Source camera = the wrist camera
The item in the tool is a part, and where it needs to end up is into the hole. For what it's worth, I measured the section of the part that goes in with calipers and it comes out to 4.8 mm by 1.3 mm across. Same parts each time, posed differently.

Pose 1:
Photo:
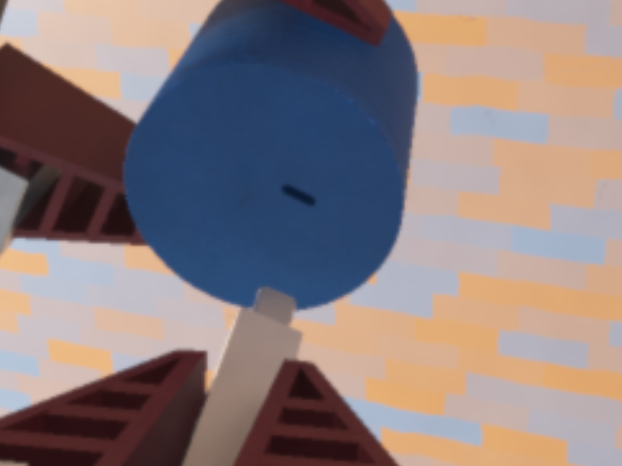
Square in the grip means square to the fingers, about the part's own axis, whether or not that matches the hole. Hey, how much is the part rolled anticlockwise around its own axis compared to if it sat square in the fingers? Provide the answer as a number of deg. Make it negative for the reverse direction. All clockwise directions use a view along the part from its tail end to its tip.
-21
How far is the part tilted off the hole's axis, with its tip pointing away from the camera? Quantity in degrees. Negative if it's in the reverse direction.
0
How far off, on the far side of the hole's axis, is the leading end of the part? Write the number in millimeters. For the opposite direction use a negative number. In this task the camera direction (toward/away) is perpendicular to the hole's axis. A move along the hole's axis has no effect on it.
0.2
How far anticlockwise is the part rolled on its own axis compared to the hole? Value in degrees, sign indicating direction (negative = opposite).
3

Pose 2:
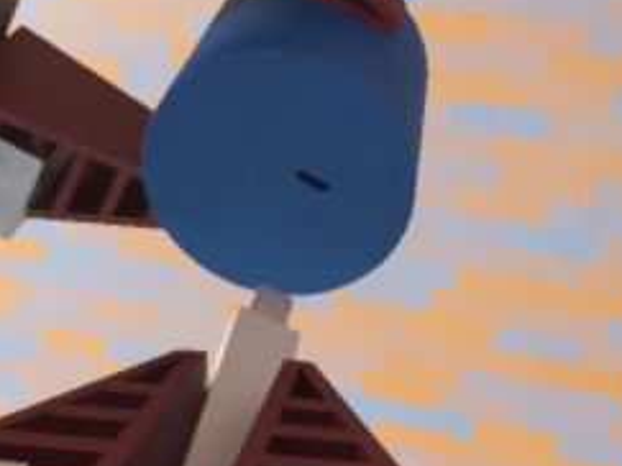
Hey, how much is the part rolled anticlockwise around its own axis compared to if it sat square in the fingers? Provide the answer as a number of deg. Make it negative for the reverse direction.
-24
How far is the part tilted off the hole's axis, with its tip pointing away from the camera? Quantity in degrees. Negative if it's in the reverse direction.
0
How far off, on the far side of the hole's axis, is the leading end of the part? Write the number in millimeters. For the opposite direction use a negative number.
0.9
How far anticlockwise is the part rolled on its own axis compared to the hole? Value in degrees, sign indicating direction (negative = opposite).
1

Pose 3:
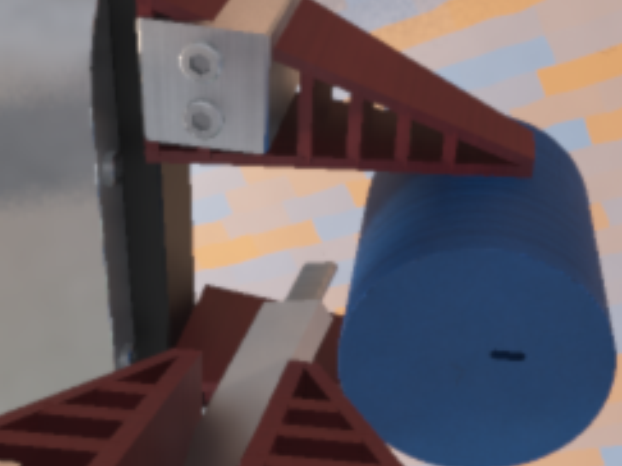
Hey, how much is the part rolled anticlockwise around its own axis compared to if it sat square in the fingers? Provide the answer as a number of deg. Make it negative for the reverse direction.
27
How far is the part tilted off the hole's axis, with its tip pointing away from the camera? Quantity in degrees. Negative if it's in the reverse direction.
-17
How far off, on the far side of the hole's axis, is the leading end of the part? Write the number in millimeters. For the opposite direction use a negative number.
-20.2
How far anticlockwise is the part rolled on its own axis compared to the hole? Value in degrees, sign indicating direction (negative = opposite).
25

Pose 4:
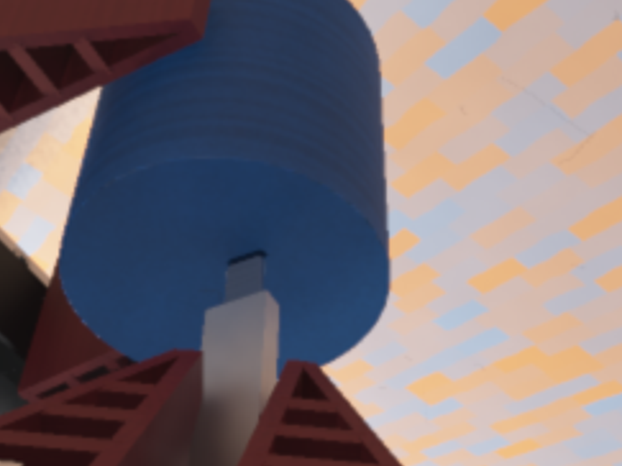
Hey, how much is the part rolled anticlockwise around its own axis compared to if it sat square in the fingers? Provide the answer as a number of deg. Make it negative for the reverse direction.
26
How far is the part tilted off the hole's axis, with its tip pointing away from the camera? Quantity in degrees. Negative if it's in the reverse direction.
0
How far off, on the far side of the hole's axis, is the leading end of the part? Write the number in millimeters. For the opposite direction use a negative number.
0.0
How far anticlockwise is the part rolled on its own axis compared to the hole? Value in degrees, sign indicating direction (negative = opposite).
0

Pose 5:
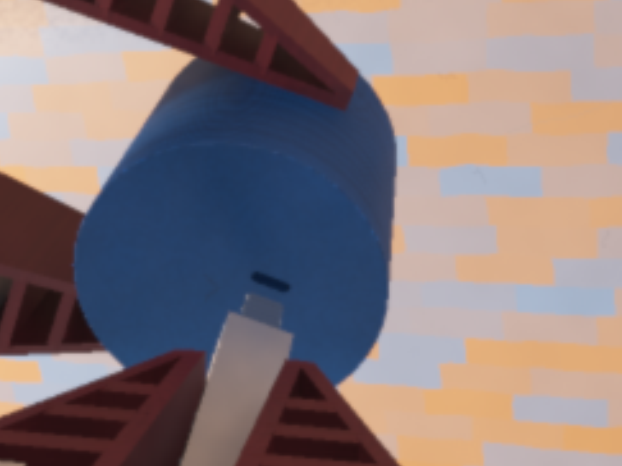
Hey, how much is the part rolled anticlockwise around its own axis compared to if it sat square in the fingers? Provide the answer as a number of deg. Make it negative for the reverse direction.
-19
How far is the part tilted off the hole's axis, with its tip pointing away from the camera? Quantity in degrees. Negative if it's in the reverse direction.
0
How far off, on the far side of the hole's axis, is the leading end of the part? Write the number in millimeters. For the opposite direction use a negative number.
0.0
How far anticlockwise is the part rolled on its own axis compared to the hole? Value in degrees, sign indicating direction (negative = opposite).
0

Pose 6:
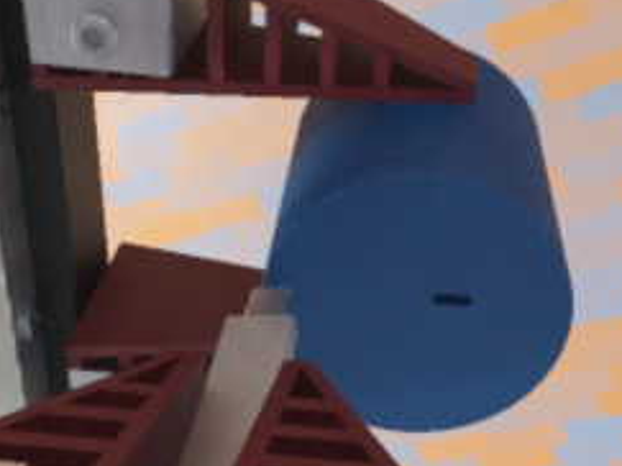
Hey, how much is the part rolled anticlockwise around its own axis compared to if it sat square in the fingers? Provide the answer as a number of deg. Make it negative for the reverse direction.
9
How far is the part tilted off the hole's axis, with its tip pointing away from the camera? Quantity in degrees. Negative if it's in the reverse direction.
-1
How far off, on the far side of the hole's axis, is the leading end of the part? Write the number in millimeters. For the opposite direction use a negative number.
0.0
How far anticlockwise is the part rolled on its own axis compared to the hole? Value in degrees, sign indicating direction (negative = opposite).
9
